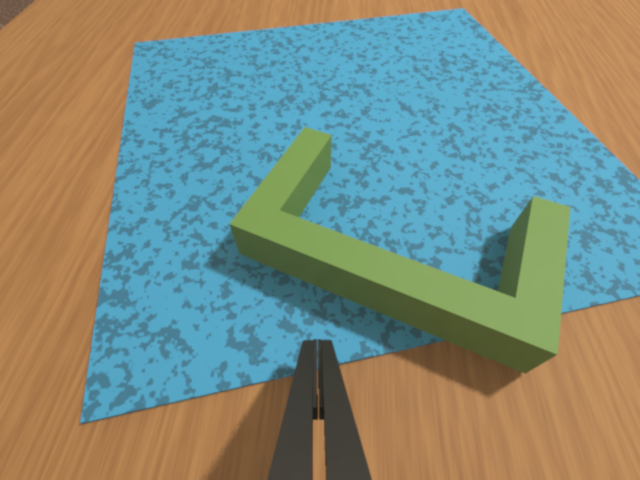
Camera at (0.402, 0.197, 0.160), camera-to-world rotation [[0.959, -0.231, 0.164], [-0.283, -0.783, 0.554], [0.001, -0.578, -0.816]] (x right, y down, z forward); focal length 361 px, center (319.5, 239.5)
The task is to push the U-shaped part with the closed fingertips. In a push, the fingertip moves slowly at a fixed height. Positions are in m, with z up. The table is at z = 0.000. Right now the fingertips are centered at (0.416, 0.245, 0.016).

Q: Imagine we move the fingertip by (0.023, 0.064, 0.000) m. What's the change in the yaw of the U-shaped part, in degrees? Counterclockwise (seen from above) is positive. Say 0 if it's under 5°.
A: -20
